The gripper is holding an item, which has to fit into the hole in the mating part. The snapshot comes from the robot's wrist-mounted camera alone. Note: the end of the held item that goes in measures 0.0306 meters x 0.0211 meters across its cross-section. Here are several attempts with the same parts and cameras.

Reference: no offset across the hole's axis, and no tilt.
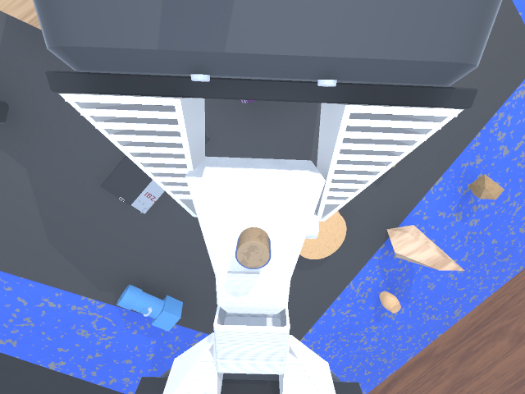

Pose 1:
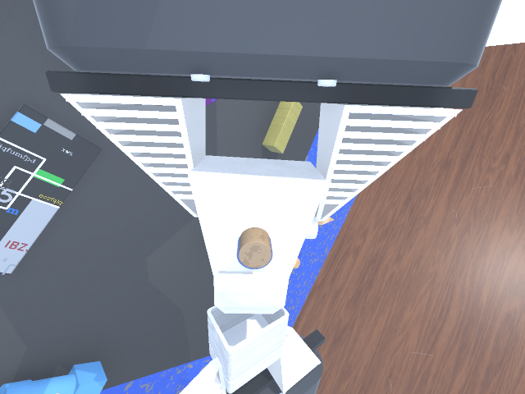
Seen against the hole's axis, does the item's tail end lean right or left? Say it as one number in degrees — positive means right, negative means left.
+0.6
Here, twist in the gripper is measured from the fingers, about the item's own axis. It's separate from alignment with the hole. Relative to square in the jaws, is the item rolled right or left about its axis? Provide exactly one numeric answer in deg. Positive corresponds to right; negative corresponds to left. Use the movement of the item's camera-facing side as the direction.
+3.0
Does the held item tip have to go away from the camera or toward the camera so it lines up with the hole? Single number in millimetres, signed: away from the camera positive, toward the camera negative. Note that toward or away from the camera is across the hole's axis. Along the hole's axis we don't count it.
0
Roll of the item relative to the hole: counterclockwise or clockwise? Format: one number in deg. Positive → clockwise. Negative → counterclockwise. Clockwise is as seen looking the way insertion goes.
+32.0

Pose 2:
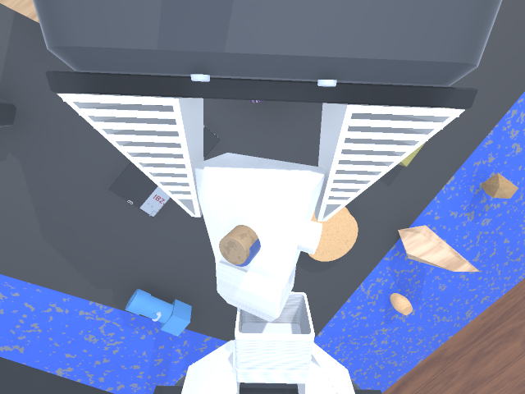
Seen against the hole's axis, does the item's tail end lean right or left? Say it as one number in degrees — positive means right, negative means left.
+0.6
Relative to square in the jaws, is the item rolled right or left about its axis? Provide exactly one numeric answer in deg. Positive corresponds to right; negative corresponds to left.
-25.1
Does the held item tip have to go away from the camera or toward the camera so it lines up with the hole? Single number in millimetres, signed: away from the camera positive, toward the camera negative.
-4
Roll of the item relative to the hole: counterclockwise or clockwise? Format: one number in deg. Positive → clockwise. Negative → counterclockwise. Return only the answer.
+25.1

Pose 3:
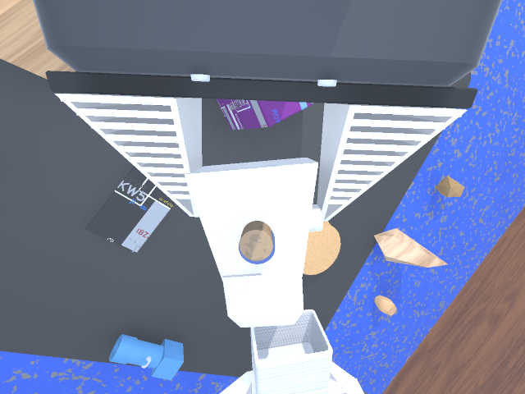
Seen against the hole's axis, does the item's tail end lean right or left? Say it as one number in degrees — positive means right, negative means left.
-4.4
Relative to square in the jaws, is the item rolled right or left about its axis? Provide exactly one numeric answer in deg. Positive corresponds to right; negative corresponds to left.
-1.5
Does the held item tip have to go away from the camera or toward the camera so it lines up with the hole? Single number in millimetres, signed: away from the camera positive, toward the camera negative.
+2
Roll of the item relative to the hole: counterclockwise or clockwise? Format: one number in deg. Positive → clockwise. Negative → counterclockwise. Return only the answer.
+10.1

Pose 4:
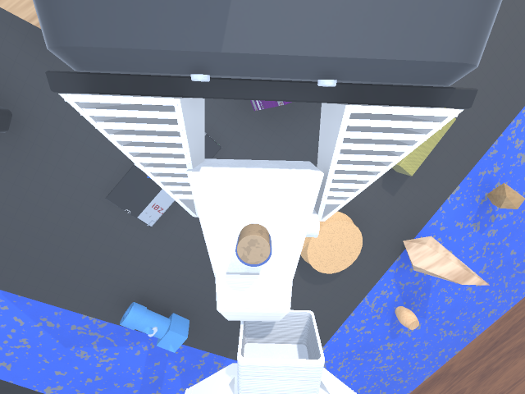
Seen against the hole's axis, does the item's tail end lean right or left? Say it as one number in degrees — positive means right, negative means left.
-0.7
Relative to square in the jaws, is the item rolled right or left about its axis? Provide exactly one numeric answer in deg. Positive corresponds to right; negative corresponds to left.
0.0
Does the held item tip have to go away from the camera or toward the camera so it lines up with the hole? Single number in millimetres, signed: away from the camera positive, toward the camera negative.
-9
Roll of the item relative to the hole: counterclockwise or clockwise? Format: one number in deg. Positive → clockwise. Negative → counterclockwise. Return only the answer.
0.0

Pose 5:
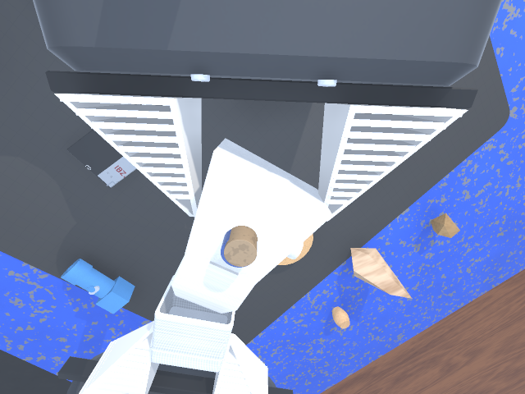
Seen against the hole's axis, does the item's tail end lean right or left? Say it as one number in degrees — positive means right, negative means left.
+15.3
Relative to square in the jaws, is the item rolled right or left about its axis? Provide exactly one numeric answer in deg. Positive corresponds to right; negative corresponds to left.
+0.2
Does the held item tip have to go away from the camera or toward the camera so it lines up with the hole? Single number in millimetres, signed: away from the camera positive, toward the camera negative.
0
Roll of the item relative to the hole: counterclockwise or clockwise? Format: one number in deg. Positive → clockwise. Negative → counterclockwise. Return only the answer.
0.0
